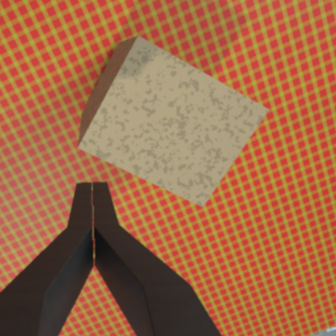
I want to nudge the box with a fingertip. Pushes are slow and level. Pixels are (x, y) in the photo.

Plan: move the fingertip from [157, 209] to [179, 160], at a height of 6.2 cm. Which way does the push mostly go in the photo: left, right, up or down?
up

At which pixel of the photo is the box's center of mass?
[154, 112]

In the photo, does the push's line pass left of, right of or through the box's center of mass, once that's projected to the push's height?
Right of it

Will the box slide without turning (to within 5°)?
No.
